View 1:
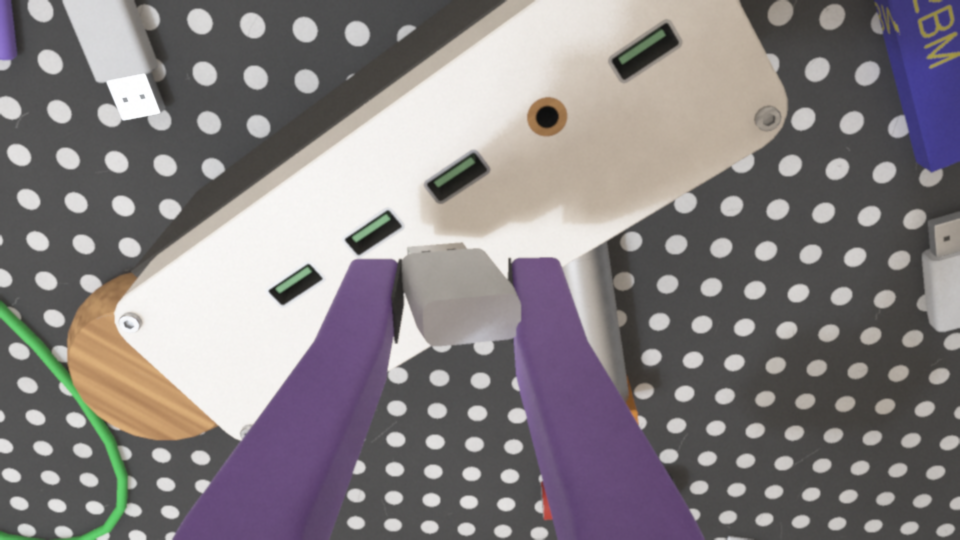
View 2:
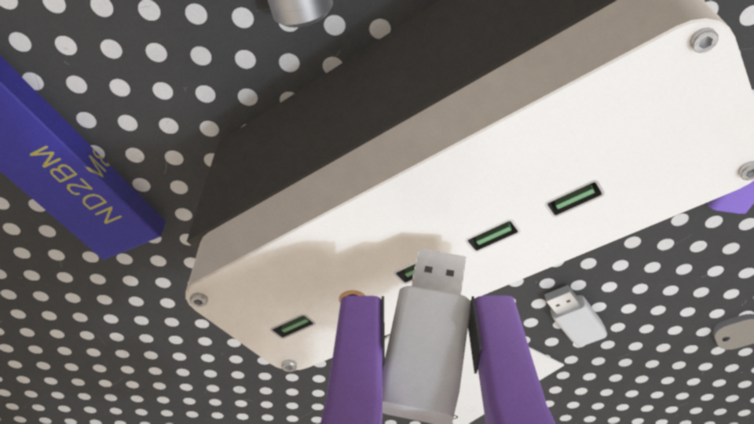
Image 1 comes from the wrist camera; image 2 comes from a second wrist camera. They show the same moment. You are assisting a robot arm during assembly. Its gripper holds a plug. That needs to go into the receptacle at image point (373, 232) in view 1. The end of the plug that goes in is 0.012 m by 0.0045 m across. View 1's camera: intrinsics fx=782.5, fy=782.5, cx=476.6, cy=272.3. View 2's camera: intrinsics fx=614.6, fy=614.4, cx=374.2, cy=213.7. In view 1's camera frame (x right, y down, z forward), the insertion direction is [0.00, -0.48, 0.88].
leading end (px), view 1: (435,254)
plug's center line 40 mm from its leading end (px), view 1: (472,319)
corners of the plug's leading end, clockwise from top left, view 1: (406,246), (463,241), (464,262), (407,267)
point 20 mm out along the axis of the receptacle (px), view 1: (360,277)
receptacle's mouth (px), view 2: (492,236)
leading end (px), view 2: (441,256)
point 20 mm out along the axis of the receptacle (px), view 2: (504,295)
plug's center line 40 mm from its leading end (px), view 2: (415,412)
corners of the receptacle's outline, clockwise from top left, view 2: (466,240), (510,220), (519,232), (475,251)
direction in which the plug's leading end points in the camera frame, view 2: [0.20, -0.79, 0.58]
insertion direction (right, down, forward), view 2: [0.00, -0.68, 0.74]
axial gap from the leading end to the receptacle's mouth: 8.4 mm
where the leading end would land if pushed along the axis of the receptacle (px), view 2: (439,233)
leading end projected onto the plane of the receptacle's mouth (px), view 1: (437,236)

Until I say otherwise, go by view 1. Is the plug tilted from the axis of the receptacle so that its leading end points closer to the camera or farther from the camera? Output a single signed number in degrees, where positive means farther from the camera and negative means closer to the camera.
14

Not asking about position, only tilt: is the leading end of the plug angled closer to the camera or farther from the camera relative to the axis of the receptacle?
farther

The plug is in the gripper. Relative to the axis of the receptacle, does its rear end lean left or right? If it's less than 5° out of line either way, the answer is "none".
right

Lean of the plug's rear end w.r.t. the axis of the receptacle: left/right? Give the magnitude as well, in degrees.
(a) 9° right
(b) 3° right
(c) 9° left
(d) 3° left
a

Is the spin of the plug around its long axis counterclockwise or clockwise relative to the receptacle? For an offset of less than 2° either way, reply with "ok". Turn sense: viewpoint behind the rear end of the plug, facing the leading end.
clockwise

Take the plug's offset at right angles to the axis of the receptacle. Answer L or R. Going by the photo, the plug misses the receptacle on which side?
R

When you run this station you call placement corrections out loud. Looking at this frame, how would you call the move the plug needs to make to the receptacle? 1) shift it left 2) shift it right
1

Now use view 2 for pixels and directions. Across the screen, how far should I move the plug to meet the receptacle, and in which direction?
13.5 mm to the right

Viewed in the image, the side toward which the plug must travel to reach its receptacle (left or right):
Right

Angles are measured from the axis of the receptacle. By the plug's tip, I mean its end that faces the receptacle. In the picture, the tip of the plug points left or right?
right

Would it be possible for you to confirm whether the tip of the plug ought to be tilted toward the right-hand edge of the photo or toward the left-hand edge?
It ought to be tilted toward the left-hand edge.
